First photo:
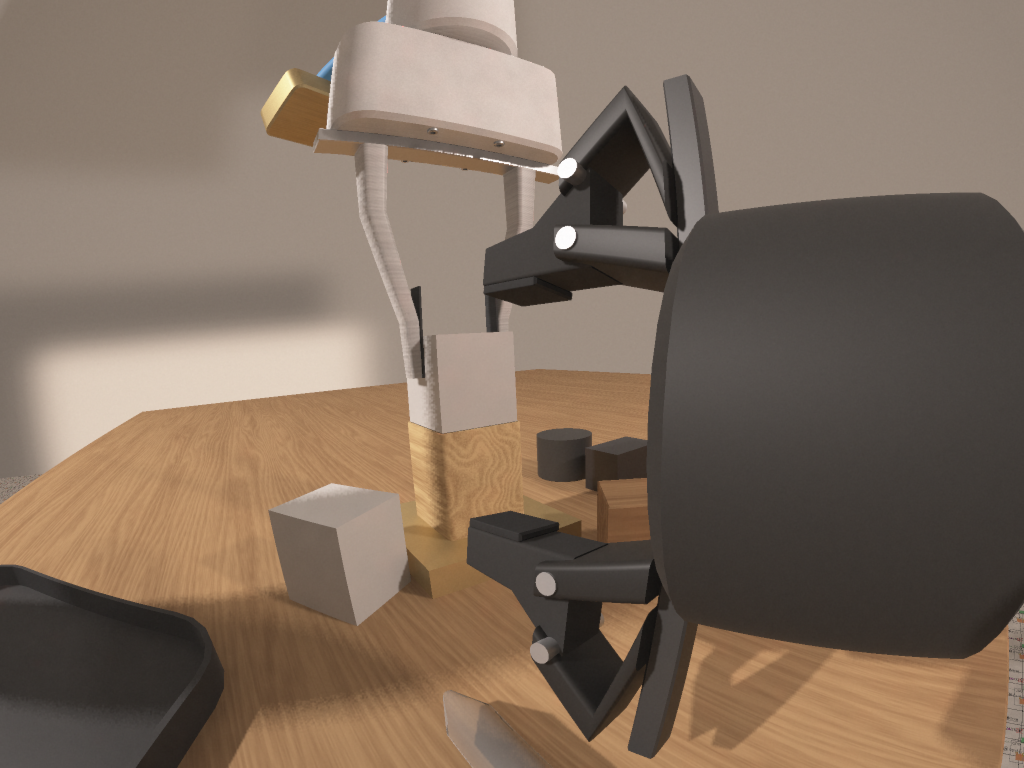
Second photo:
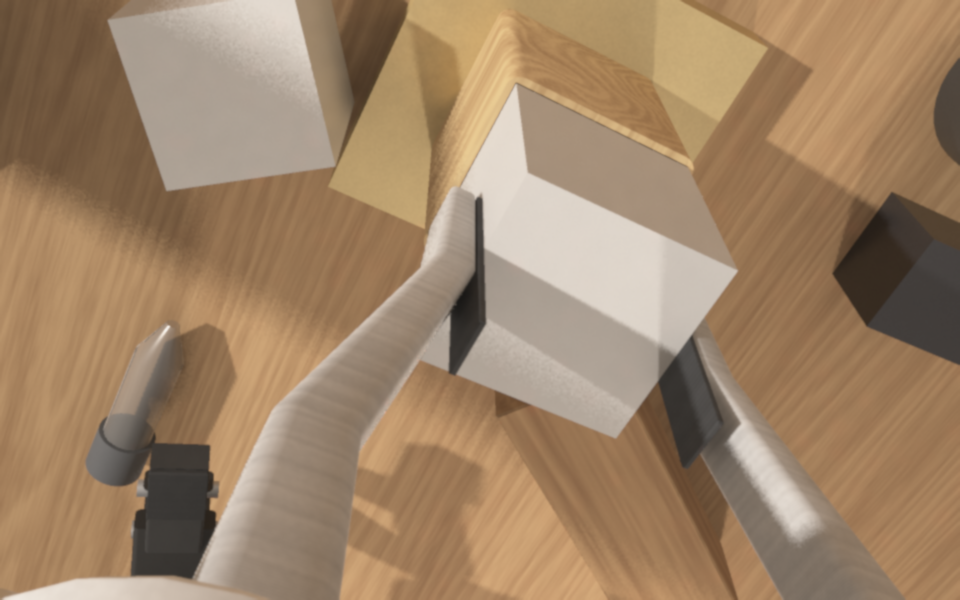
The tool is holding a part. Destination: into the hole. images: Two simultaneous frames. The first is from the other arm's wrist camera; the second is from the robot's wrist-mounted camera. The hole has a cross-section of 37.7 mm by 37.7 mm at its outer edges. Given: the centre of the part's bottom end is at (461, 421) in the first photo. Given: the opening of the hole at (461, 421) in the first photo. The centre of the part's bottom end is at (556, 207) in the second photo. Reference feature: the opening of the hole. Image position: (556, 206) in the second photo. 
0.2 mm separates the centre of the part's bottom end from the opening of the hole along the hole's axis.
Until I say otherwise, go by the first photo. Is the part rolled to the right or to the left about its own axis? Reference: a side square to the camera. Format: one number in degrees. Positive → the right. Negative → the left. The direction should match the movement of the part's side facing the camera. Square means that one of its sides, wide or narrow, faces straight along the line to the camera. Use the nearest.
27
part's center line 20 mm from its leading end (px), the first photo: (458, 378)
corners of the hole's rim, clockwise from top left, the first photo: (409, 421), (477, 412), (517, 421), (442, 434)
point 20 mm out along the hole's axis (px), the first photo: (459, 379)
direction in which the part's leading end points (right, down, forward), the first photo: [0.05, 0.99, 0.10]
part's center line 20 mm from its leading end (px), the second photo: (564, 255)
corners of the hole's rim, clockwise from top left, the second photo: (515, 82), (689, 166), (591, 315), (428, 245)
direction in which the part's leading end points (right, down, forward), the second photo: [-0.01, -0.51, 0.86]
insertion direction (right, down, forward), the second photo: [-0.01, -0.51, 0.86]
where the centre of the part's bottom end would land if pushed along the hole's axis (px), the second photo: (556, 206)
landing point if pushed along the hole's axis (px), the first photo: (461, 421)
